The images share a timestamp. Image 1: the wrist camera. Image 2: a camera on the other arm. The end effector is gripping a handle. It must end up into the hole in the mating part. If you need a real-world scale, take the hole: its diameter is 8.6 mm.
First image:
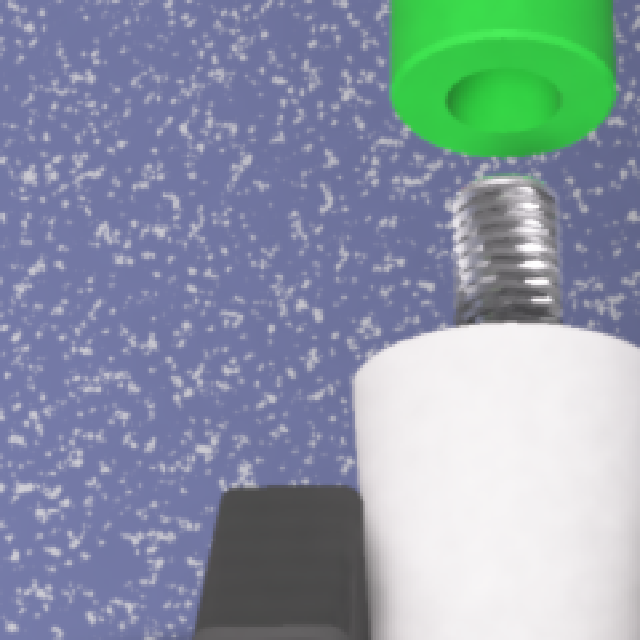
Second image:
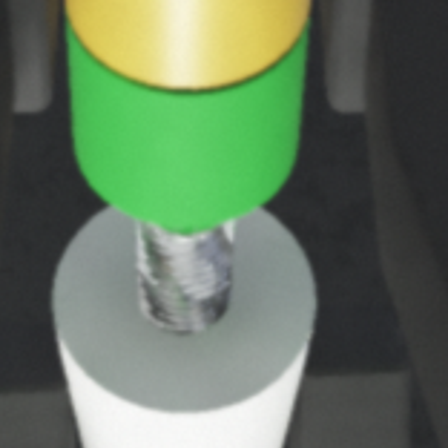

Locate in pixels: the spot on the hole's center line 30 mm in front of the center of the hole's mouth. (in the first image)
[510, 484]
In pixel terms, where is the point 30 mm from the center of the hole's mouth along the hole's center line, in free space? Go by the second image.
[183, 340]
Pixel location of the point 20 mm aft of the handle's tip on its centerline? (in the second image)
[183, 326]
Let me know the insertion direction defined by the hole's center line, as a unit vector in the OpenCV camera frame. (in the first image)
[-0.02, -0.96, 0.27]
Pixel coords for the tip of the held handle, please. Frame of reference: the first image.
[506, 200]
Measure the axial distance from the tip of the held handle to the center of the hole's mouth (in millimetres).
8
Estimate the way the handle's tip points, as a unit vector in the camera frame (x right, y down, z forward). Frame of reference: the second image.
[0.01, -0.67, -0.75]
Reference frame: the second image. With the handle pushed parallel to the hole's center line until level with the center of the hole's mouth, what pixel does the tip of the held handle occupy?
[186, 134]
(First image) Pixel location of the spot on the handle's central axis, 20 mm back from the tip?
[511, 458]
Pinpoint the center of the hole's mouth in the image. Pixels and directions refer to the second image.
[186, 136]
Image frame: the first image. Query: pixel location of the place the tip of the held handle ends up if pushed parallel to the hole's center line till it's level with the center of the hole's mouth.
[504, 103]
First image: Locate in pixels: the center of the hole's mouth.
[503, 101]
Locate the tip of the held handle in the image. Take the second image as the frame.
[185, 194]
